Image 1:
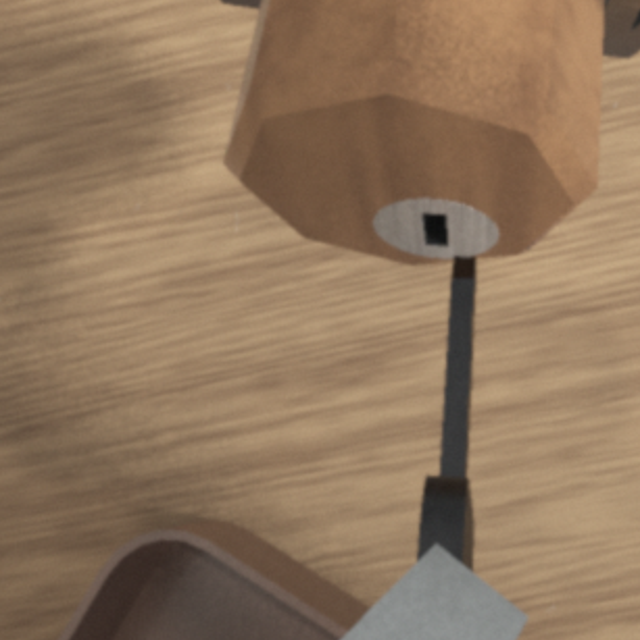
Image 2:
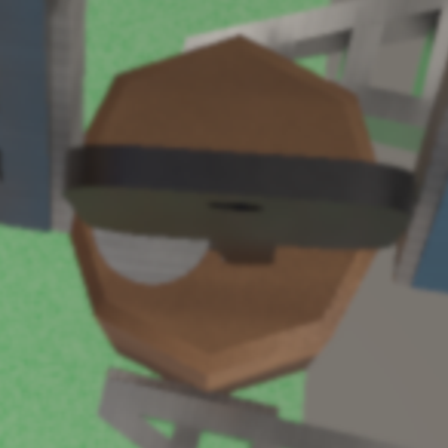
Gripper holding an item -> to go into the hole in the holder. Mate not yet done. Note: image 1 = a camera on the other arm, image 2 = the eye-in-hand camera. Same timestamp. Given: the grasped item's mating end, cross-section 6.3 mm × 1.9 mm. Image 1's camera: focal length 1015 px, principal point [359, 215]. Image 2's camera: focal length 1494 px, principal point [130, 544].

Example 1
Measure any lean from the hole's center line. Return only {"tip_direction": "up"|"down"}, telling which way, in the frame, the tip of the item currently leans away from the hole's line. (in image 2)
{"tip_direction": "up"}
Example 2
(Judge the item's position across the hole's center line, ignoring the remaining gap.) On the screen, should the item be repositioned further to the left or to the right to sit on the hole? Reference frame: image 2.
It should be repositioned further to the left.
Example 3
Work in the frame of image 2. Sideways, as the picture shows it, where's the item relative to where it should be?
Too far right
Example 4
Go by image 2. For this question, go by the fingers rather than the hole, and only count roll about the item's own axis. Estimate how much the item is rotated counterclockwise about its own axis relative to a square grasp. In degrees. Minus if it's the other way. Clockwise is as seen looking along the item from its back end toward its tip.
4
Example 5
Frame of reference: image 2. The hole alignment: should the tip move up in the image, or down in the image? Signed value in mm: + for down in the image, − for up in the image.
-4.6
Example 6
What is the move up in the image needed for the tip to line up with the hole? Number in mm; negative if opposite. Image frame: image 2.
4.6
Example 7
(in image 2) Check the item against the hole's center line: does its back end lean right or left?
Left
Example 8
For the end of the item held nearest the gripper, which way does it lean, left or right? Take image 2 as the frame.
left
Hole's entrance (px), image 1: [435, 229]
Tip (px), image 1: [465, 260]
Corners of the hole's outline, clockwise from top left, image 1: [421, 212], [446, 214], [448, 246], [425, 244]
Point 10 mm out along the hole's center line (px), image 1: [424, 324]
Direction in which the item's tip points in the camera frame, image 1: [0.09, -0.89, 0.44]
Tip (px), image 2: [242, 255]
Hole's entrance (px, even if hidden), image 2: [153, 223]
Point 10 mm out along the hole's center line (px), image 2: [149, 203]
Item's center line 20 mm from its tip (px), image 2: [240, 226]
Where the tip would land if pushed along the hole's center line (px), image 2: [240, 267]
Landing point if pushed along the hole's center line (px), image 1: [473, 184]
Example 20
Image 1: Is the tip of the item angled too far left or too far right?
Too far left
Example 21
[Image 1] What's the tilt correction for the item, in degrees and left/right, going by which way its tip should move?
3° right
